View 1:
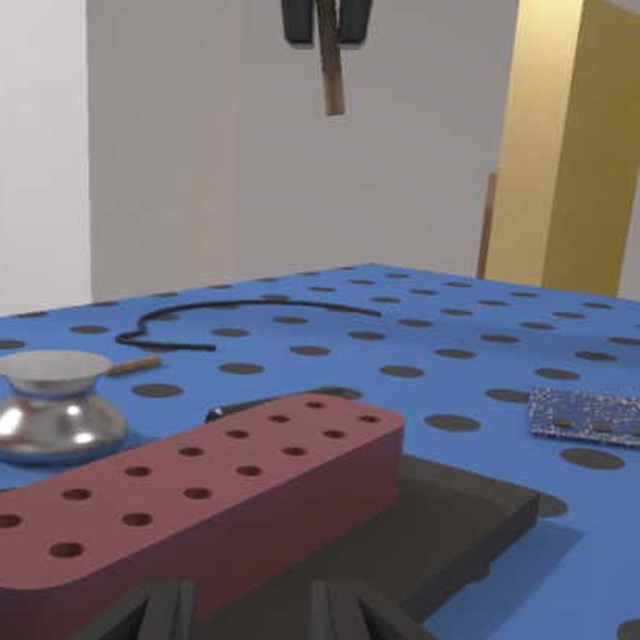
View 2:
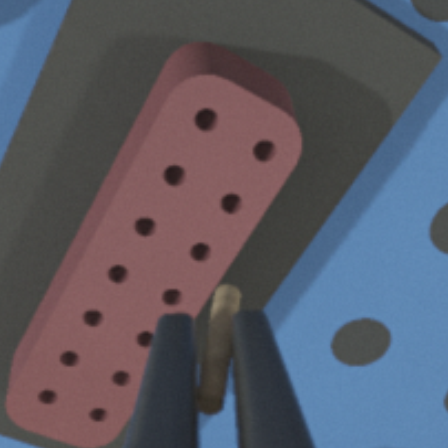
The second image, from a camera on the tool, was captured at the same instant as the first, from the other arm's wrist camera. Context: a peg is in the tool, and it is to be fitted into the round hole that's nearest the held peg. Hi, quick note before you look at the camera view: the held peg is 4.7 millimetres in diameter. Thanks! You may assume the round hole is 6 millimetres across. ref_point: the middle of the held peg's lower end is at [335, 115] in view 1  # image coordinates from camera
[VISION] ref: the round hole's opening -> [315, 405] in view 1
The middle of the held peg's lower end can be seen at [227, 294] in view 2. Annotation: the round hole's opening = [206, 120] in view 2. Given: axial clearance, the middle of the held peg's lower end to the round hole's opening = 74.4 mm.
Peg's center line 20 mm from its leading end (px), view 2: [216, 360]
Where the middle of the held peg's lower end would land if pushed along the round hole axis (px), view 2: [206, 121]
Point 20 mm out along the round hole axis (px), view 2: [211, 157]

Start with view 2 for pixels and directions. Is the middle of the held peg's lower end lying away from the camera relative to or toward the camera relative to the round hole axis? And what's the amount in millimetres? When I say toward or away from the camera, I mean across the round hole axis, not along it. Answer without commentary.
0 mm
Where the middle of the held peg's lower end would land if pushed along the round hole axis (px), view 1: [315, 405]
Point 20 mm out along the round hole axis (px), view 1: [320, 333]

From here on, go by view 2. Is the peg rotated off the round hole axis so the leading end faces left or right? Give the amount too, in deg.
Right, 9.3°

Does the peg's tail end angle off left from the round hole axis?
Yes
